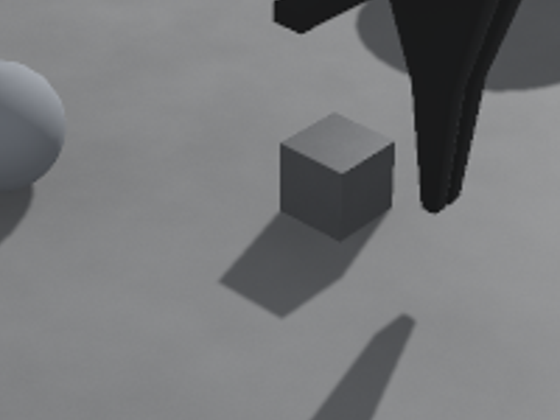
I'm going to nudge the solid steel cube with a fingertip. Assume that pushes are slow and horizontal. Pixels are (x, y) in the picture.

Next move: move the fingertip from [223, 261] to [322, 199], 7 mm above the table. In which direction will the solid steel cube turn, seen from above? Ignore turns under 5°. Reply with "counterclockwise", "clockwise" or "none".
none
